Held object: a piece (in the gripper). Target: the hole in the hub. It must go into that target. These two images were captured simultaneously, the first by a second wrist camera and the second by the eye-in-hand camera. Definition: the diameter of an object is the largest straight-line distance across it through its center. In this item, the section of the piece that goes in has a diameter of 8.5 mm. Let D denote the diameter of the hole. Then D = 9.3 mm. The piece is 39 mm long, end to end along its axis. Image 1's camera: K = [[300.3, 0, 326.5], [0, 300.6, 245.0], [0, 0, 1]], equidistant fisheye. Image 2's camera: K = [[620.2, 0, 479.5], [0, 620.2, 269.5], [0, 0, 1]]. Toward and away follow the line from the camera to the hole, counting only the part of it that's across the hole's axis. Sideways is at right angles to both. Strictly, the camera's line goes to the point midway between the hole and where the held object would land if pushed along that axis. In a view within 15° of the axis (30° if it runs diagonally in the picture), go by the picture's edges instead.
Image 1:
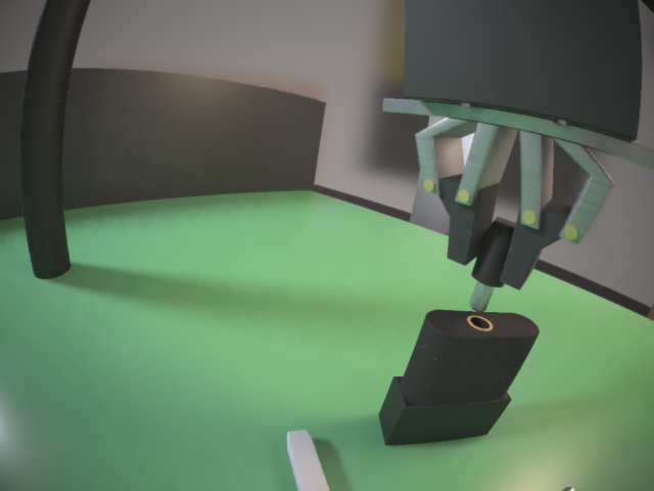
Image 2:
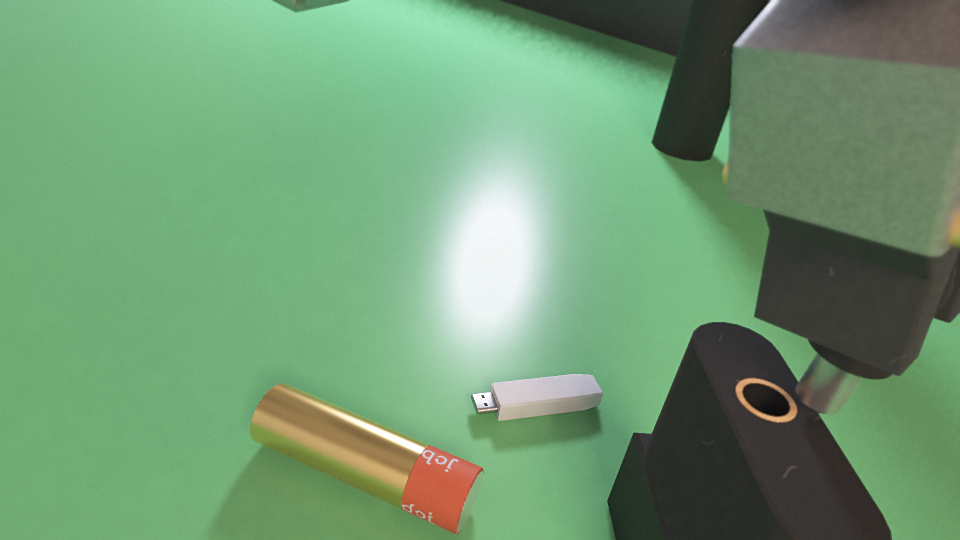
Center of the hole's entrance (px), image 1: (480, 323)
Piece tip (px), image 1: (476, 308)
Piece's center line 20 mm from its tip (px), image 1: (492, 266)
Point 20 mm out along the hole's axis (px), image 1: (496, 279)
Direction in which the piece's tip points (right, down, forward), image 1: [-0.17, 0.94, 0.31]
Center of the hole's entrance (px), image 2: (765, 399)
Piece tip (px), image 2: (815, 402)
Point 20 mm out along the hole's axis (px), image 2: (808, 320)
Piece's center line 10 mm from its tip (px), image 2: (839, 365)
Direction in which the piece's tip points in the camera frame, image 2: [-0.14, 0.81, 0.57]
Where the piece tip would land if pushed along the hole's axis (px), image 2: (810, 409)
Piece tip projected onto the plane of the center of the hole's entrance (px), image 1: (475, 312)
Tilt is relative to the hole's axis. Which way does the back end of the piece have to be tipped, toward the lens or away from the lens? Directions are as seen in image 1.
Toward the lens
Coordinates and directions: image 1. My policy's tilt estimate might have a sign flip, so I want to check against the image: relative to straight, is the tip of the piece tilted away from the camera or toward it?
The tip is tilted toward the camera.
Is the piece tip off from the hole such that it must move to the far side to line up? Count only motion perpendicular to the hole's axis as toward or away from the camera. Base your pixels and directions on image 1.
No
